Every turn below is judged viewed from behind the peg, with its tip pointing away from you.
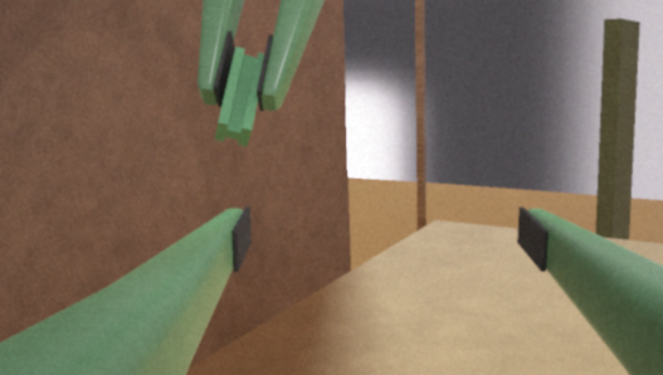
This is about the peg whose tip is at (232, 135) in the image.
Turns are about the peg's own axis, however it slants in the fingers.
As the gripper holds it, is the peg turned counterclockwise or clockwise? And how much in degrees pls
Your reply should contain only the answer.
counterclockwise, 15°
